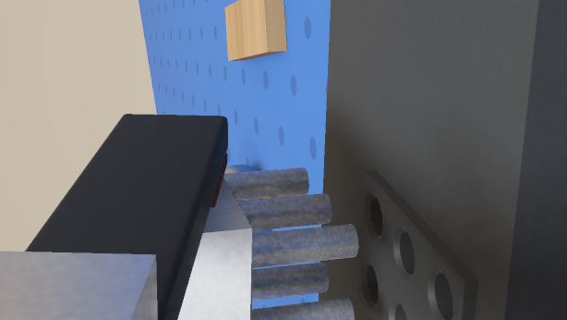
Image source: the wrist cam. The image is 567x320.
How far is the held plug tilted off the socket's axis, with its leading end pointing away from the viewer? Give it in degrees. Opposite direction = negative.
0
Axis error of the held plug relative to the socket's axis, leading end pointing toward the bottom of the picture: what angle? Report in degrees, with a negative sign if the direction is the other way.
1
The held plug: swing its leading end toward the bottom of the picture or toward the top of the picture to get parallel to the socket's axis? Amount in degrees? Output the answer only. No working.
1° up
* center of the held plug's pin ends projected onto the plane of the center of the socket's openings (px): x=362, y=238
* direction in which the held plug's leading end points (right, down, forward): [0.96, -0.03, 0.29]
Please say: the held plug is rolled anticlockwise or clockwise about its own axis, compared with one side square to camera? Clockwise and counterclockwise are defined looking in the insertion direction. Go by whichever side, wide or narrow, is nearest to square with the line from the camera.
clockwise
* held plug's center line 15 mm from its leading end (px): x=234, y=252
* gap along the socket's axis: 6.3 mm
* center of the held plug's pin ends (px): x=325, y=243
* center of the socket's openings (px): x=401, y=290
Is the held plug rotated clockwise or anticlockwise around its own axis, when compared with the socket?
anticlockwise
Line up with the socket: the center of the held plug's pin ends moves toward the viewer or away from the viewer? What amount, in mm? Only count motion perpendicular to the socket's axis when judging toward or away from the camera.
13.8 mm toward
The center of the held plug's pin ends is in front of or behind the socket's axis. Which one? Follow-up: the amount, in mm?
13.8 mm behind
